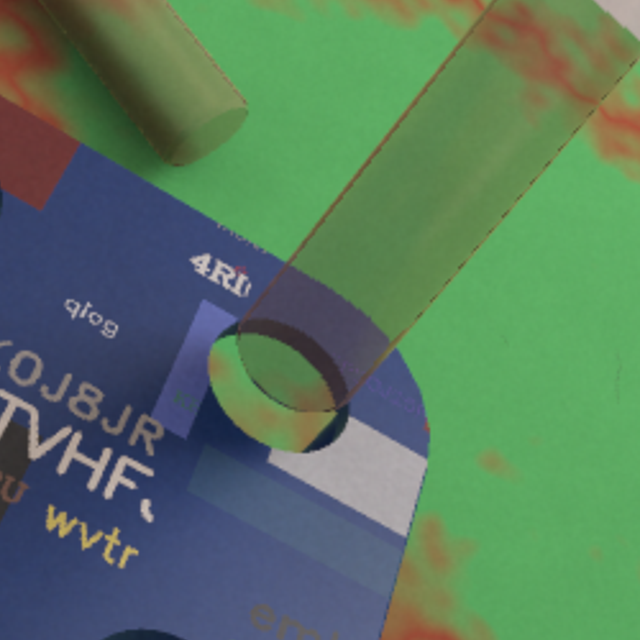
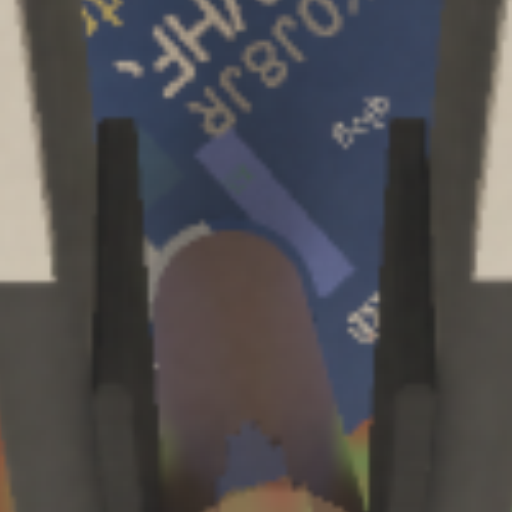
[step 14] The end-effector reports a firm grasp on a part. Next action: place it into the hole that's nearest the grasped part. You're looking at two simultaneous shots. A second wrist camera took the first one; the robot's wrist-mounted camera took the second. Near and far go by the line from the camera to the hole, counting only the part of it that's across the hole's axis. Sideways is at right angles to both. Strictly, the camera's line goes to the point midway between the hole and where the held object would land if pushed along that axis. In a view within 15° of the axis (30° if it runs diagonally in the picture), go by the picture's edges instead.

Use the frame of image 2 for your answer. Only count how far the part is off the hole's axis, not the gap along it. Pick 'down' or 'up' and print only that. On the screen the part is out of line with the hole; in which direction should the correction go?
down
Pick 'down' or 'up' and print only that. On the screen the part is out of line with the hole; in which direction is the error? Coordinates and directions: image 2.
up
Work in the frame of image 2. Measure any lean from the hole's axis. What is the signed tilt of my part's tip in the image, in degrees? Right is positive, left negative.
-2°
